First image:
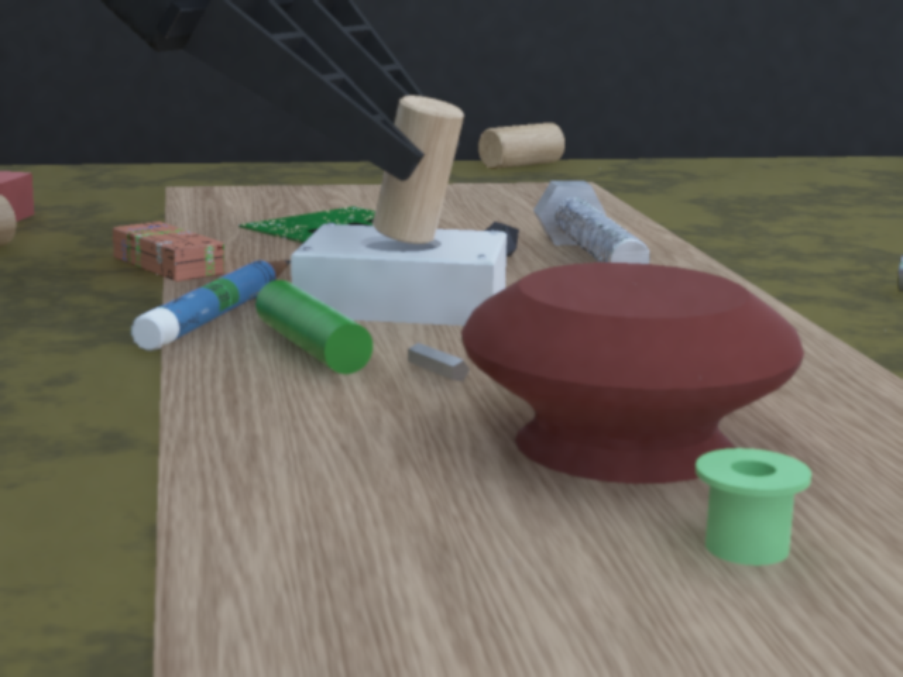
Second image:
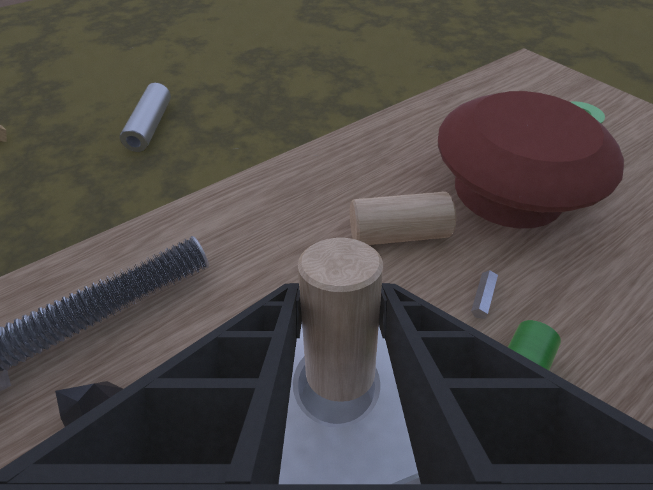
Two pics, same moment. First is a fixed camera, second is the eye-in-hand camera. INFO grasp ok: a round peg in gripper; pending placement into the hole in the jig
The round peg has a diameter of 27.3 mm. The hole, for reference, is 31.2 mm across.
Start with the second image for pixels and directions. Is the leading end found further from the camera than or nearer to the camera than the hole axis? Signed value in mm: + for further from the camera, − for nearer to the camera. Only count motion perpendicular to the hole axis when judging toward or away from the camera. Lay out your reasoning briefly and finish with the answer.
The second image: leading end at [340, 373], hole at [336, 382]
The first image: leading end at [403, 233], hole at [401, 243]
Let g be the gap along the axis, d the offset away from the second image's camera, and s the offset to the right in the second image
s ≈ 1.3 mm
In the second image it looks 3.5 mm out along the axis: 0.4 g + 0.92 d - 0.01 s = 3.5
In the first image it looks 4.2 mm out along the axis: 0.98 g - 0.11 d - 0.18 s = 4.2
Solving: g = 4.7 mm, d = 1.8 mm
Final answer: 1.8
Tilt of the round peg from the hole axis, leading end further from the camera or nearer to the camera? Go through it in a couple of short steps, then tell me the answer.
If it were straight, the round peg would be seen about 25° from end-on
It's seen about 37° from end-on
Its upper end leans 37 - 25 = 12° further from the camera, so its leading end points nearer to the camera
Final answer: Nearer
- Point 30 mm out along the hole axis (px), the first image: [401, 174]
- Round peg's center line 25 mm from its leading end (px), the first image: [415, 178]
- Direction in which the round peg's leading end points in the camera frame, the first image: [-0.23, 0.91, 0.34]
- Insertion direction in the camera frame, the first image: [-0.02, 0.96, 0.27]
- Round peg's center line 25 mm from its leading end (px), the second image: [340, 329]
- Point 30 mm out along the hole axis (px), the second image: [338, 346]
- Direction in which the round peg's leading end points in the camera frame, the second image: [0.02, 0.81, 0.59]
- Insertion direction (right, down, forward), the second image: [0.00, 0.66, 0.75]
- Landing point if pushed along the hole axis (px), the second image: [340, 378]
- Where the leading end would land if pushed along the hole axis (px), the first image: [402, 244]
